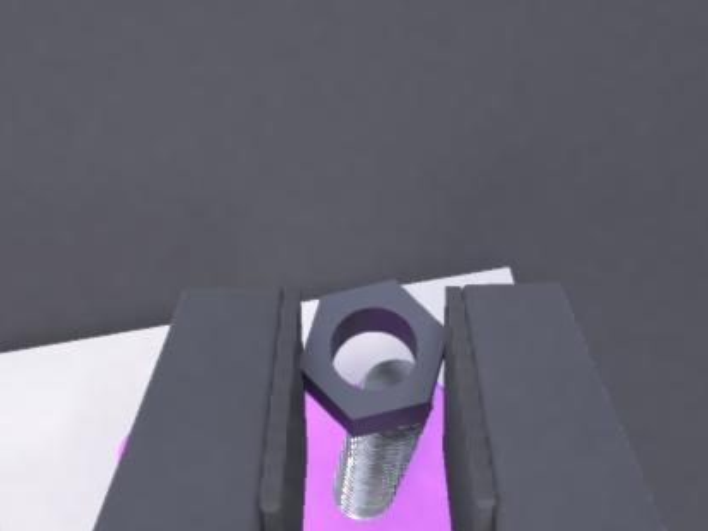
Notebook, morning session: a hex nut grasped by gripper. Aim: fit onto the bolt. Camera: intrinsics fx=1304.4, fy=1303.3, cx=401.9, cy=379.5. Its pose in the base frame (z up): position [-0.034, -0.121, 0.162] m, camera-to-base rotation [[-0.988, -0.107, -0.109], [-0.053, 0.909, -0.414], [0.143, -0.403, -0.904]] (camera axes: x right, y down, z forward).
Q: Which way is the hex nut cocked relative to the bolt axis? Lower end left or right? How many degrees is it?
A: 5° right
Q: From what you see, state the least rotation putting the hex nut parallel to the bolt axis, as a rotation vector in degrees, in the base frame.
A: [6, -7, 0]
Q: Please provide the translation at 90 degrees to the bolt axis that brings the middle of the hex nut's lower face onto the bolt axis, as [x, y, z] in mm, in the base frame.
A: [-2.9, 0.8, 0.0]
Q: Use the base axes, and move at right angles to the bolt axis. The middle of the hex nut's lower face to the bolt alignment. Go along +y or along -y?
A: +y
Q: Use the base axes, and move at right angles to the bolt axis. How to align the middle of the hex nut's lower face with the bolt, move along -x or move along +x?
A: -x
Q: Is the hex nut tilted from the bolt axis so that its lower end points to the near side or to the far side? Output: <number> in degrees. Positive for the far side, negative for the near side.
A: +8
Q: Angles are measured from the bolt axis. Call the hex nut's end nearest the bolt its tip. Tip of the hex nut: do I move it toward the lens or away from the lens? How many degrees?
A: Toward the lens, 8°
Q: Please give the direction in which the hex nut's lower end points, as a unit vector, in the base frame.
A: [-0.12, -0.11, -0.99]
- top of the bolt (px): (398, 392)
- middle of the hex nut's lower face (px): (374, 371)
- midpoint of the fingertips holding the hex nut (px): (374, 371)
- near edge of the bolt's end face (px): (387, 425)
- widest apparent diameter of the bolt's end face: 75 px
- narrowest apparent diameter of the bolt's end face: 67 px
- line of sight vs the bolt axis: 25°
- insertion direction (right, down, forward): [-0.14, 0.40, 0.90]
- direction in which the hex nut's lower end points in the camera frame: [-0.02, 0.31, 0.95]
